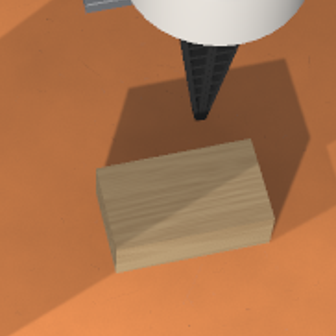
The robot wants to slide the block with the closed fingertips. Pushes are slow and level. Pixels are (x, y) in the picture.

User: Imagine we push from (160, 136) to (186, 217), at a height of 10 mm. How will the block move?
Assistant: It slides along with almost no turn.
